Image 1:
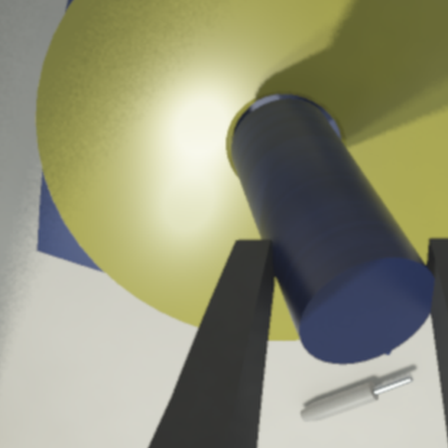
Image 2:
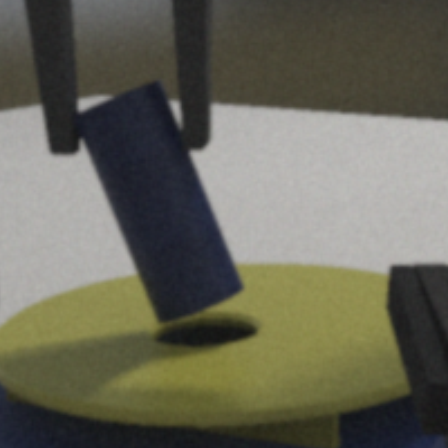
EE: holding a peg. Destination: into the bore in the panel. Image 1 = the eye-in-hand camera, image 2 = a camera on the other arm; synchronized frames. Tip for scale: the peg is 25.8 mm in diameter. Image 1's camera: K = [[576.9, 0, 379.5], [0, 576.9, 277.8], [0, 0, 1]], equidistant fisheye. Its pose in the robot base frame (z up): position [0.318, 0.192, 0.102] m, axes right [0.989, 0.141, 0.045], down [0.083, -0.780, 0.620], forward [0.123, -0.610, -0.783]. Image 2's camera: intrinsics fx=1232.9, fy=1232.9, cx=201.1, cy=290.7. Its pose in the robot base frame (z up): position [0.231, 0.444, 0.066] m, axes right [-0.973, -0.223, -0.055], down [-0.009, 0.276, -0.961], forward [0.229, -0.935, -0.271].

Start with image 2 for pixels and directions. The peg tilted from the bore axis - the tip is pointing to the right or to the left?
right
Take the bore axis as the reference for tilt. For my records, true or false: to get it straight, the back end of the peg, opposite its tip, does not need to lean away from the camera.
True
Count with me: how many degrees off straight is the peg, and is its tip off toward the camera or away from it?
8 degrees, toward the camera.
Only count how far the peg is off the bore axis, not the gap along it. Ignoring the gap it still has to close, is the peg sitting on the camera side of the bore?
Yes
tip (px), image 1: (281, 145)
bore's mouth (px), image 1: (285, 148)
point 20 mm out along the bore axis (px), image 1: (277, 184)
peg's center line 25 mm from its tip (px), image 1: (310, 200)
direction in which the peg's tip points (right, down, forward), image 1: [-0.38, -0.65, 0.66]
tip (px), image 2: (201, 305)
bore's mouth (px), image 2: (204, 328)
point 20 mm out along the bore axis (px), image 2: (201, 258)
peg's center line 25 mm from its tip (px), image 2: (166, 220)
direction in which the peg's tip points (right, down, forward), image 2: [0.38, 0.92, 0.12]
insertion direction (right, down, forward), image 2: [0.05, 0.96, 0.27]
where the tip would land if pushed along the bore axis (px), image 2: (202, 333)
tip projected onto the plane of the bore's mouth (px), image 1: (285, 132)
